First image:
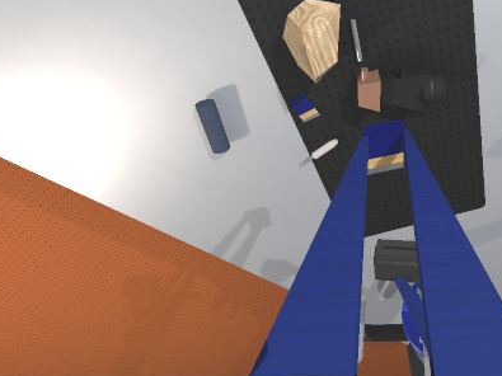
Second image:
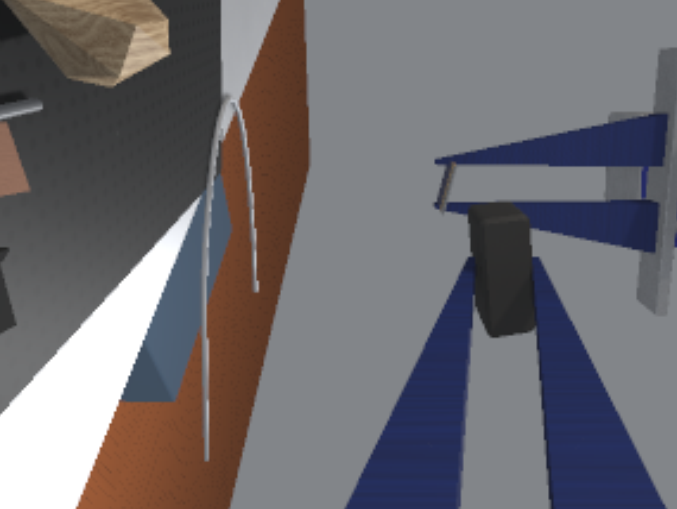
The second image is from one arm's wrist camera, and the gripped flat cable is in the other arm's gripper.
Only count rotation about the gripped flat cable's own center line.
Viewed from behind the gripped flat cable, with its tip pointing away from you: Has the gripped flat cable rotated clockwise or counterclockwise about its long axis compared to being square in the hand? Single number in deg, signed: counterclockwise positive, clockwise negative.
14
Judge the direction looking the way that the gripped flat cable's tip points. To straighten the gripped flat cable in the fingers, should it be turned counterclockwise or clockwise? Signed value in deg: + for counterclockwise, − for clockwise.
-14
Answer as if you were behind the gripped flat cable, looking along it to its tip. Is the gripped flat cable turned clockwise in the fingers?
no
